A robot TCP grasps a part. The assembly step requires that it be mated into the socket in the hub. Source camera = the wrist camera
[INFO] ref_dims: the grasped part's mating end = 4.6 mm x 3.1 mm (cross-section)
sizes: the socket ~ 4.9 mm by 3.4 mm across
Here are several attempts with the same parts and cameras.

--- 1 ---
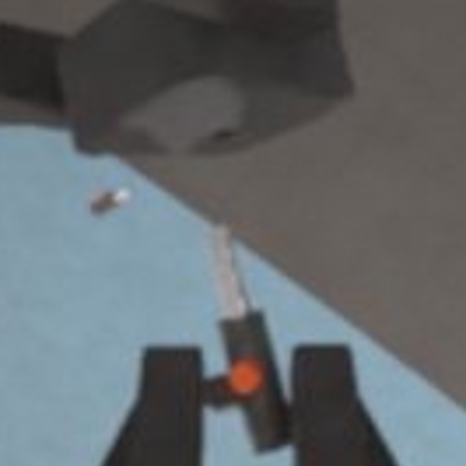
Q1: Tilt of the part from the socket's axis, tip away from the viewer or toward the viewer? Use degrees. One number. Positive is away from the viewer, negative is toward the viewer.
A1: -4
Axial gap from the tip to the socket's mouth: 13.0 mm

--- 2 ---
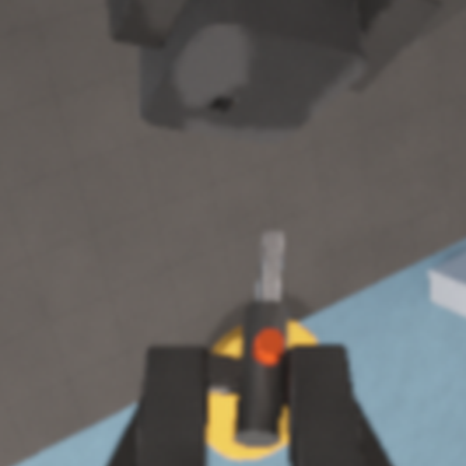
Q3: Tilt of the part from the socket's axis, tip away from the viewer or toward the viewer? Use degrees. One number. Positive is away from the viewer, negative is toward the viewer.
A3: 9
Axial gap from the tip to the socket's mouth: 23.6 mm

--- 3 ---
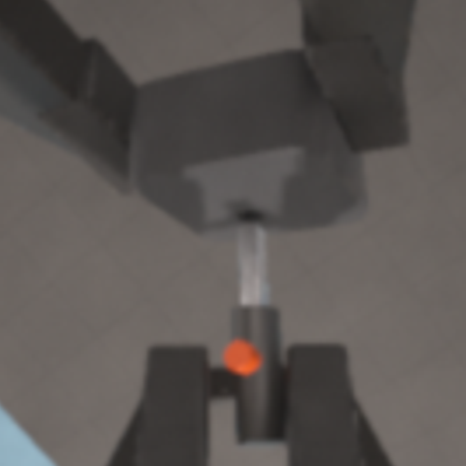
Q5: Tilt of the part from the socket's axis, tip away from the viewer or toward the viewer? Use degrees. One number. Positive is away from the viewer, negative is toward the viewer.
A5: 1
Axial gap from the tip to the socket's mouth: 2.1 mm

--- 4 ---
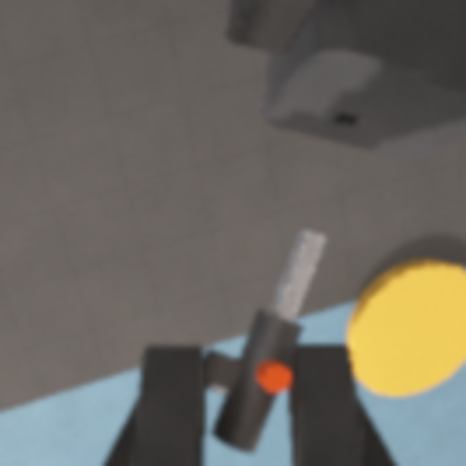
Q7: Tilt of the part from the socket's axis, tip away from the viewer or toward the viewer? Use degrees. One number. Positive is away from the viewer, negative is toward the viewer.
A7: -7
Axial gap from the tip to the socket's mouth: 18.1 mm

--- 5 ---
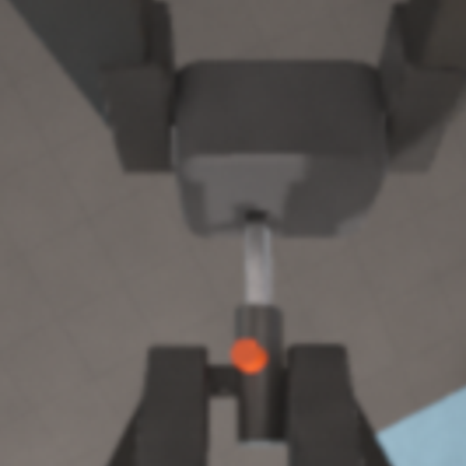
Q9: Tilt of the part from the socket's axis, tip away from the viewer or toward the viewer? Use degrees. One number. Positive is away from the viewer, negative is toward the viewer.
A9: 1
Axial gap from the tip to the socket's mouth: 1.5 mm

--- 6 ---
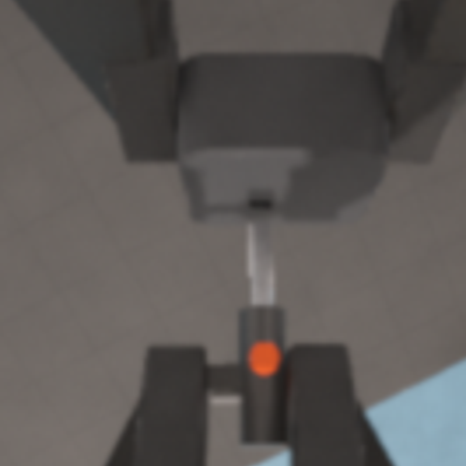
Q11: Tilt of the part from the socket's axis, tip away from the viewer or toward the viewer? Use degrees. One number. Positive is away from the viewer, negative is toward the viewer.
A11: 0
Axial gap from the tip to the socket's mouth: 3.7 mm

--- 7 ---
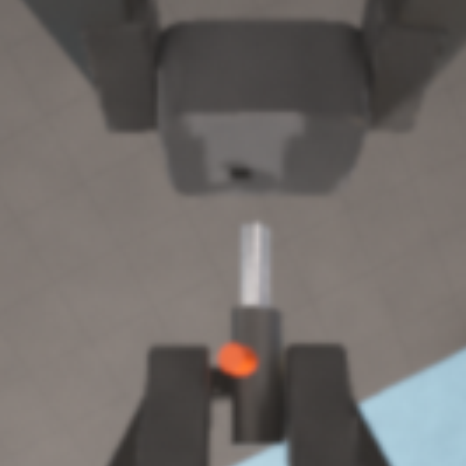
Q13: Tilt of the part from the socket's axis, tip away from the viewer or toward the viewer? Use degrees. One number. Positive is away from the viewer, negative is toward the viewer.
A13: 0
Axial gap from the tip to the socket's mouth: 8.7 mm

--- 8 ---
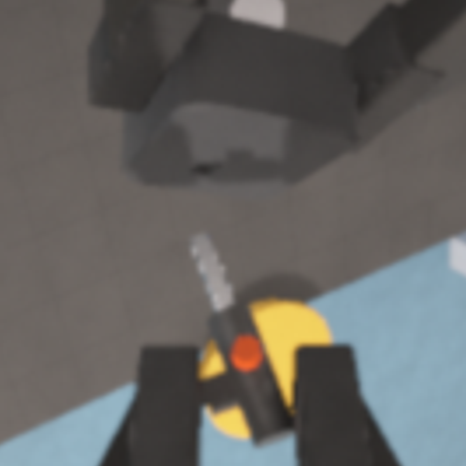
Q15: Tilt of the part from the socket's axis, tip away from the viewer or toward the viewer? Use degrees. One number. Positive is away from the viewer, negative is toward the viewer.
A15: 7
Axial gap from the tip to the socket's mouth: 11.7 mm
